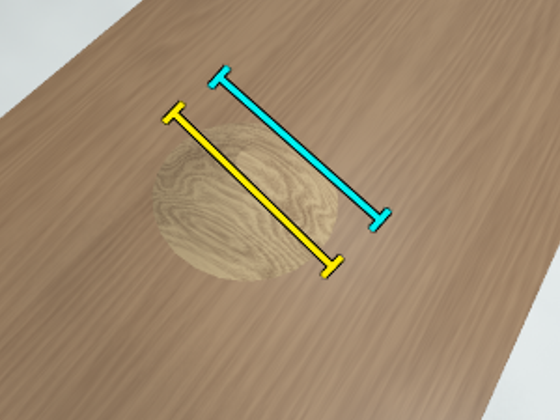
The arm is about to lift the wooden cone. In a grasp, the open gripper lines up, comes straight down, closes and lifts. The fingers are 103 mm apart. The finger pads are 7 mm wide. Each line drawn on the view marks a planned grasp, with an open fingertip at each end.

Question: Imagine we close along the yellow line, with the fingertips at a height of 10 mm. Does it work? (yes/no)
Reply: no
